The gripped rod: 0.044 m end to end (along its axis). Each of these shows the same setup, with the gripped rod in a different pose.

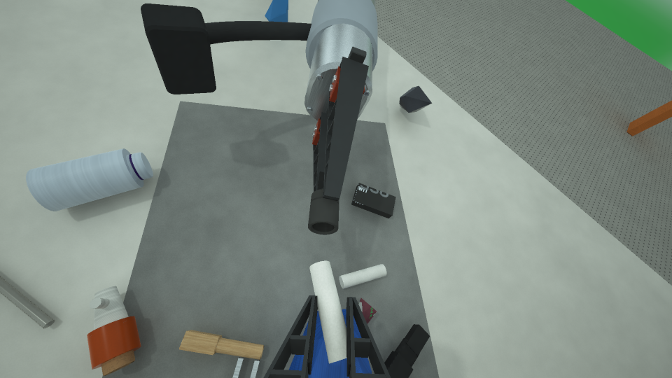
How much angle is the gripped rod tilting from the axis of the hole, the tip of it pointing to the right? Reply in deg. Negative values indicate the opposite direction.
-17
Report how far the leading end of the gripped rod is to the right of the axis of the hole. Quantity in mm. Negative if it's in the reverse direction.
-0.4

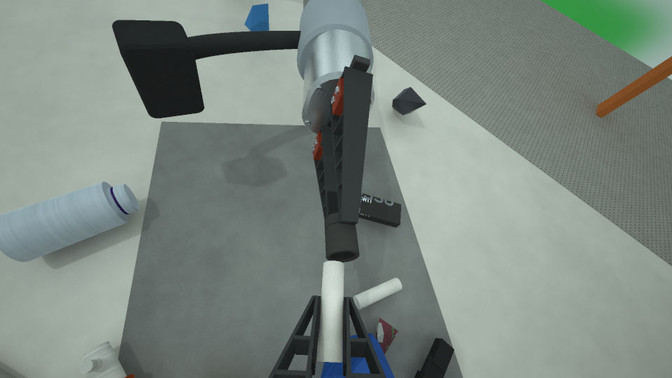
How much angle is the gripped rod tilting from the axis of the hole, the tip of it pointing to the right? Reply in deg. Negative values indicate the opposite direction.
6
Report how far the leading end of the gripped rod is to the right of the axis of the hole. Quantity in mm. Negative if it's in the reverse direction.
-5.3

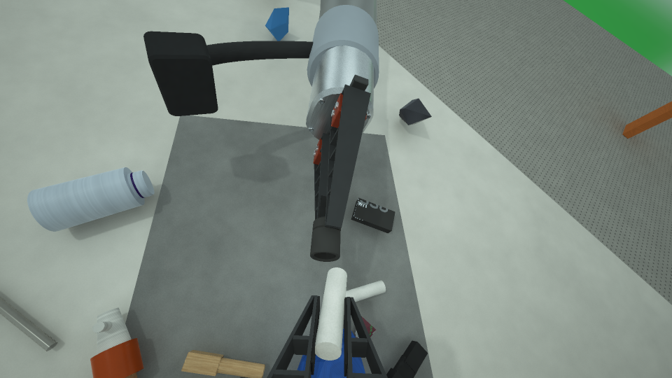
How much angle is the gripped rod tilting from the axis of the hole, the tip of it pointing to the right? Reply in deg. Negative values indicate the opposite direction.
5
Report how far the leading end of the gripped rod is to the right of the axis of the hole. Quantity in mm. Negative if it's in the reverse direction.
7.9

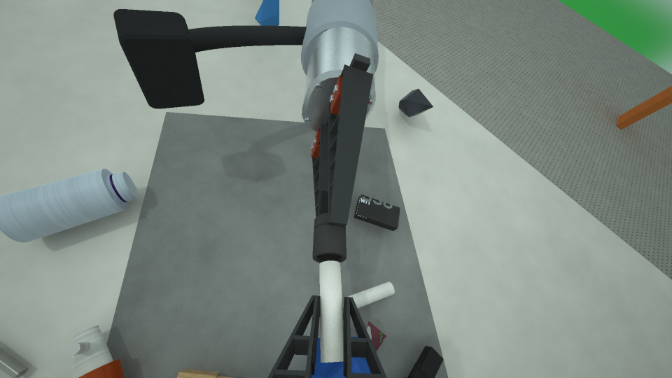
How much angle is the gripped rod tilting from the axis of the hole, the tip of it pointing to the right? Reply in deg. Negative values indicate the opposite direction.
-3
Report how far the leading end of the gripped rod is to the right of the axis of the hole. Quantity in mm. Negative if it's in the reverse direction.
0.2

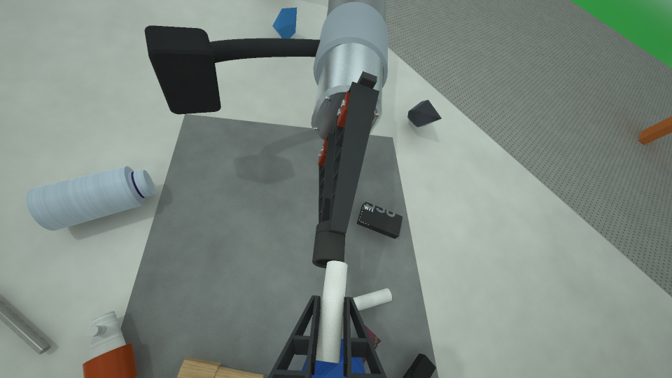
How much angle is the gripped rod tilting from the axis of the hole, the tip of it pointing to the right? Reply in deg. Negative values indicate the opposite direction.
3
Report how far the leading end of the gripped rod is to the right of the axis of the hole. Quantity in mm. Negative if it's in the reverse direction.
5.2

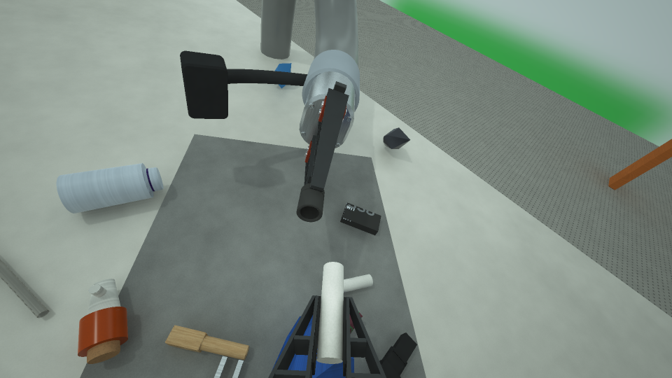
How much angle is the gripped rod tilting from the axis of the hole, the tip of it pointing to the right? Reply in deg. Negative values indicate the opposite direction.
0
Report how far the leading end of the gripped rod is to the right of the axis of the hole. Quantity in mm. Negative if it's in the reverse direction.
18.5

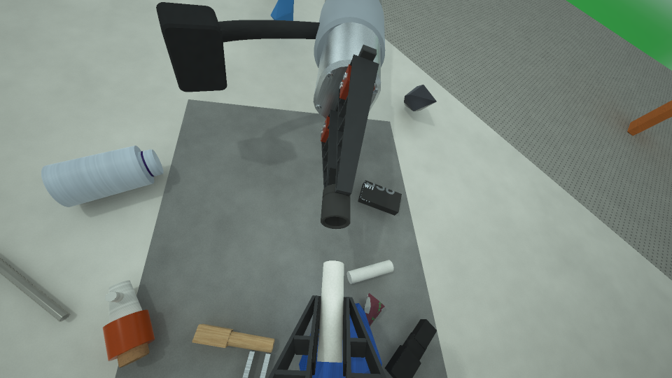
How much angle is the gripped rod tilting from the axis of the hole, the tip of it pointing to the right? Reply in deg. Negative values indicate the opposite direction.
0
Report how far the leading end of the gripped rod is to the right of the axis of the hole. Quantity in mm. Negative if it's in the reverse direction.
0.0

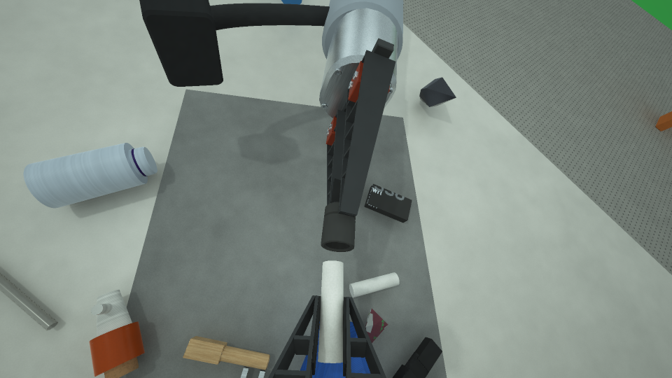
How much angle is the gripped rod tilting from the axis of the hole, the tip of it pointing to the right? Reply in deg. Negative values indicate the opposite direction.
-4
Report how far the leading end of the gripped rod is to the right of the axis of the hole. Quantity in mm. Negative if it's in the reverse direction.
-1.6
